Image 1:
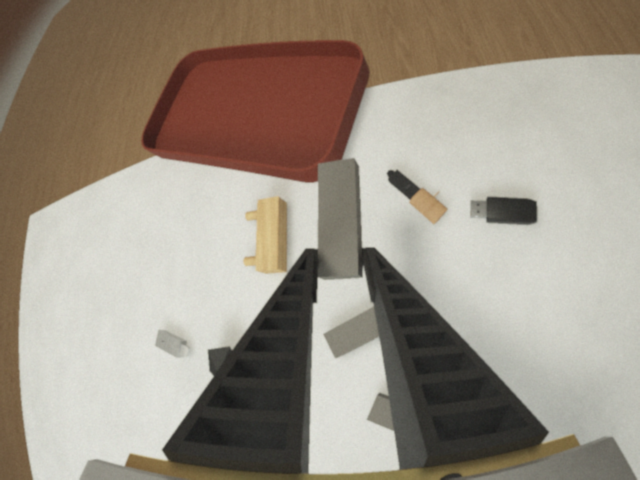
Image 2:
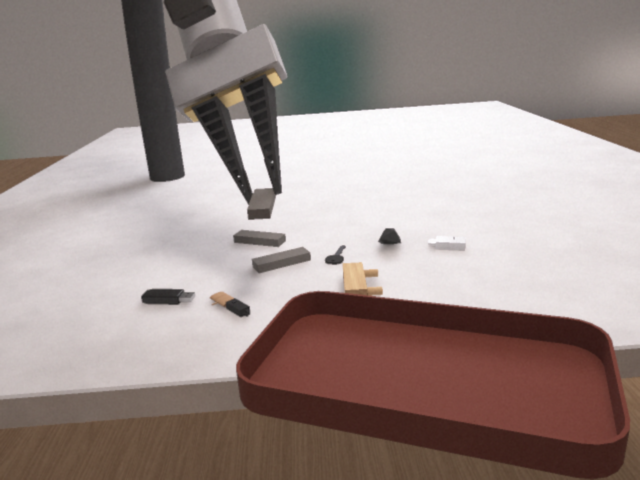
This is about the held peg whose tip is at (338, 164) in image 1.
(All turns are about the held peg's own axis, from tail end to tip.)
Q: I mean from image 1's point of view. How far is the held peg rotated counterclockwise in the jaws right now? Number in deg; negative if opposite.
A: 20

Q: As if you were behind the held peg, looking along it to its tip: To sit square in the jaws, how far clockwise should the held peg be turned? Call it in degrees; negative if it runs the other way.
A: 20

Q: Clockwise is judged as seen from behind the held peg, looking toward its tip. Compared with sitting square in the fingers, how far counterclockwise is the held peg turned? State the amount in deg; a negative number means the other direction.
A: 20

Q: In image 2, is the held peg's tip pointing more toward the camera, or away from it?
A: toward
